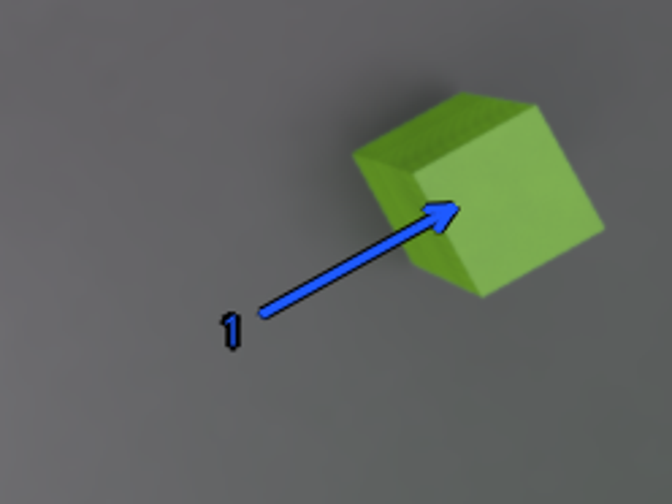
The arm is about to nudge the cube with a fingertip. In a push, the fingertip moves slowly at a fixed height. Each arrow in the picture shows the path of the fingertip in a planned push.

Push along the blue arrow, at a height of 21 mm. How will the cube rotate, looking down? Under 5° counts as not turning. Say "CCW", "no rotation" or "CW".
no rotation
